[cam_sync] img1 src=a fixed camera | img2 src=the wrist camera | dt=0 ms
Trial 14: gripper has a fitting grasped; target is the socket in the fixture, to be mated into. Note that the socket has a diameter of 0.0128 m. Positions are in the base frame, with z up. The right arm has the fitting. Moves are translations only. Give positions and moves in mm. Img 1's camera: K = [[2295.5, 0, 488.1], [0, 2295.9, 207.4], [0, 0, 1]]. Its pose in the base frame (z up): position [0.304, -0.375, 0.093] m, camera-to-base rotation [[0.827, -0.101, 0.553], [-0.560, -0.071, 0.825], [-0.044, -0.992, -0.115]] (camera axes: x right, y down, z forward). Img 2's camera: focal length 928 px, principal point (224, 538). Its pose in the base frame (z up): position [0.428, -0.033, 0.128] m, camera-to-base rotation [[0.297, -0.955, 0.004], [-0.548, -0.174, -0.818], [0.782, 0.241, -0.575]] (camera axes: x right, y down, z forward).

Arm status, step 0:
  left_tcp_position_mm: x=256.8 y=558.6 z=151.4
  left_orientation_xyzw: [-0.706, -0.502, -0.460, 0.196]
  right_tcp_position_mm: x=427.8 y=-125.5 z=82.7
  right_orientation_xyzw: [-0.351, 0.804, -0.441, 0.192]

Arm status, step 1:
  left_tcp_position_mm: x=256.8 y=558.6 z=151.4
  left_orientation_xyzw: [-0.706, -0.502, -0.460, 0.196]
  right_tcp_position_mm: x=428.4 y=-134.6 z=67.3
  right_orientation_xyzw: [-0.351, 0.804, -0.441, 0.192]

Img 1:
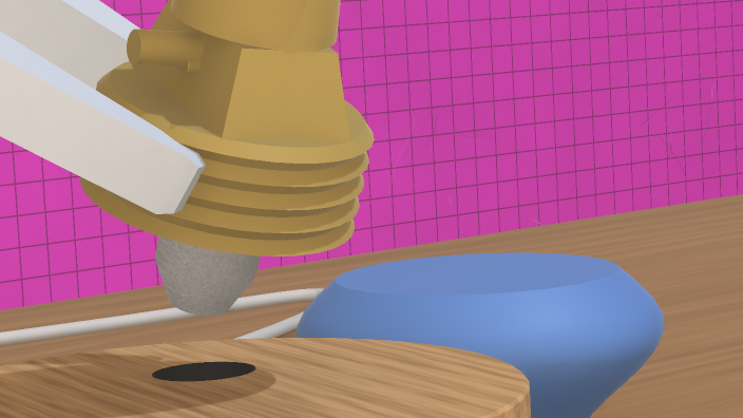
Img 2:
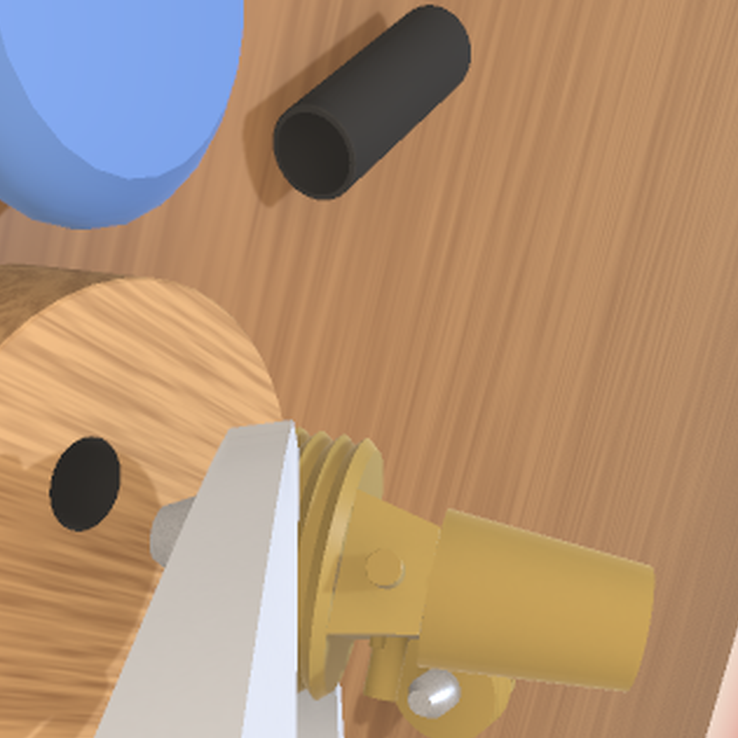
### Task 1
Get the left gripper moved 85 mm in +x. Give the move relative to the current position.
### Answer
x=85.0 y=0.0 z=0.0
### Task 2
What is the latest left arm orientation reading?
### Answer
[-0.706, -0.502, -0.460, 0.196]
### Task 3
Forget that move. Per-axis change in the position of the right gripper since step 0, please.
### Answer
x=0.6 y=-9.1 z=-15.4
